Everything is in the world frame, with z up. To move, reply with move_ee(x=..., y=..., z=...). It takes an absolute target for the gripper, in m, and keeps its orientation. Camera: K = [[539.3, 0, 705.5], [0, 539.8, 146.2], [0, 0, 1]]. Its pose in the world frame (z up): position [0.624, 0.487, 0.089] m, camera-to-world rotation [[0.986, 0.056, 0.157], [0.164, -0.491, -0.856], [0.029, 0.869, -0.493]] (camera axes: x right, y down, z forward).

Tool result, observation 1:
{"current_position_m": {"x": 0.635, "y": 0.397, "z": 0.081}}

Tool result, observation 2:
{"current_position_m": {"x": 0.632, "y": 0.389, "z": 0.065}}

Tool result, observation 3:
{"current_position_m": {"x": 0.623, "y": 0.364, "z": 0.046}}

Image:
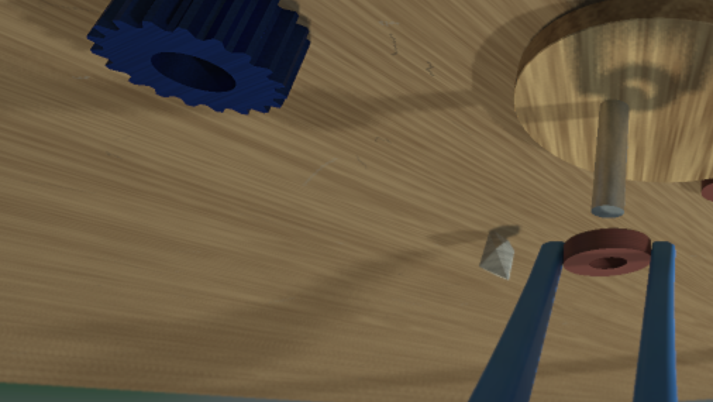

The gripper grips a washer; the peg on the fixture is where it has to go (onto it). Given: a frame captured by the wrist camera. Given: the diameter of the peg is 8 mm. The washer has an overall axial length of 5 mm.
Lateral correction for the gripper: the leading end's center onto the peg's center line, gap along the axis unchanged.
move_ee(x=0.622, y=0.364, z=0.046)
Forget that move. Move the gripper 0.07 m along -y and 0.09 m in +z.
move_ee(x=0.623, y=0.294, z=0.136)
